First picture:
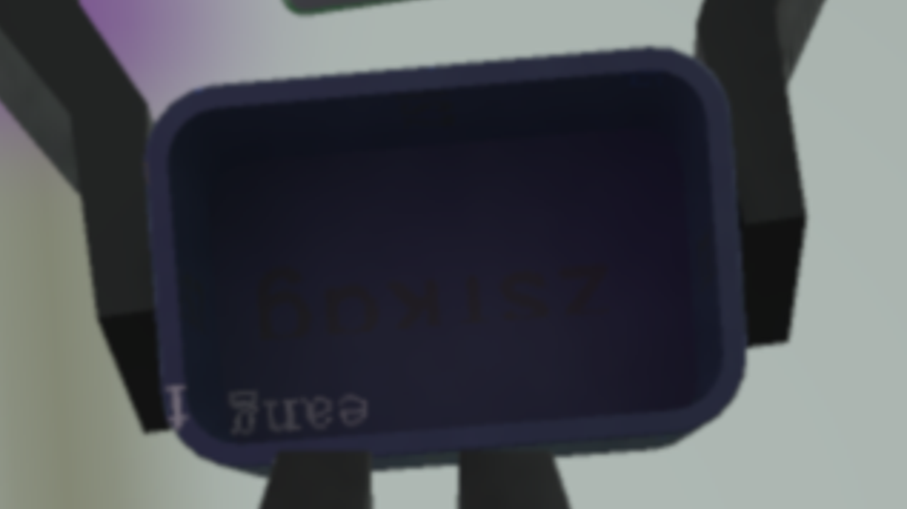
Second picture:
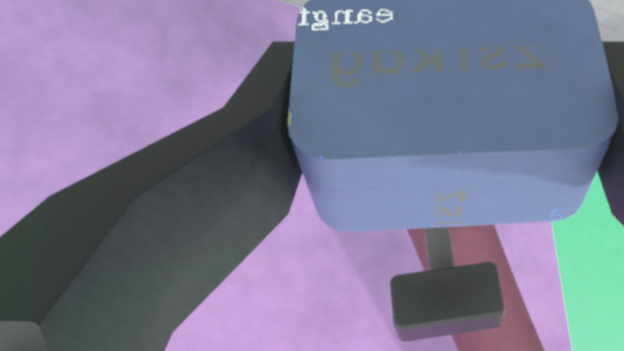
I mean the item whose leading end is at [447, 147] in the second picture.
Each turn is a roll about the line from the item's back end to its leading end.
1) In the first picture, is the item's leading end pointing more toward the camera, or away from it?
Toward
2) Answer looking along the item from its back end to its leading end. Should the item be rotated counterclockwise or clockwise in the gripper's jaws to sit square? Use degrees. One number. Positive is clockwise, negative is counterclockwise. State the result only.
4
